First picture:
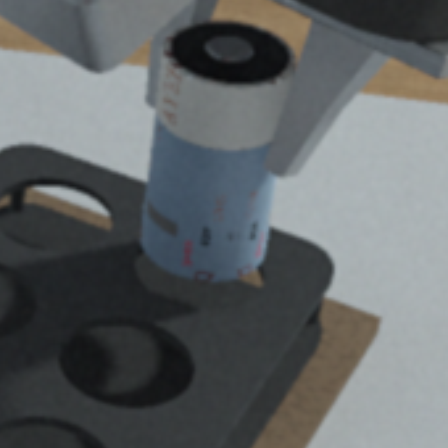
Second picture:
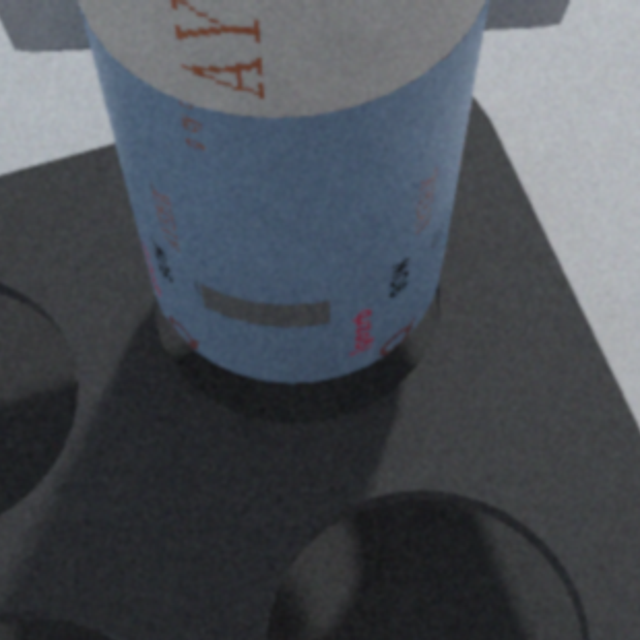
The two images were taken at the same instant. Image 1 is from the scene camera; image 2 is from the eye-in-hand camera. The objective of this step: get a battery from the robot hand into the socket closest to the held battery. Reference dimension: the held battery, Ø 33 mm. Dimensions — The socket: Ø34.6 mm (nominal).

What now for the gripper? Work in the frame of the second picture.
It's lined up and straight, so slide it straight in.
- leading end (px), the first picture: (202, 243)
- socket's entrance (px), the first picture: (198, 268)
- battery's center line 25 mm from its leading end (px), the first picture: (212, 168)
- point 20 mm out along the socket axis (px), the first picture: (207, 210)
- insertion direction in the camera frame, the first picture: [0.01, 0.83, 0.55]
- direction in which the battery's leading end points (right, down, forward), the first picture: [0.01, 0.83, 0.55]
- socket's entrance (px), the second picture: (296, 293)
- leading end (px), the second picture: (295, 254)
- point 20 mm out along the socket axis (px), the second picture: (292, 191)
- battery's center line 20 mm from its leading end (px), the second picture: (290, 137)
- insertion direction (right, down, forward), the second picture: [0.04, 0.36, 0.93]
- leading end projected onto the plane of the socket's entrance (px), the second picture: (296, 295)
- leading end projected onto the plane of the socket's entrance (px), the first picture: (198, 269)
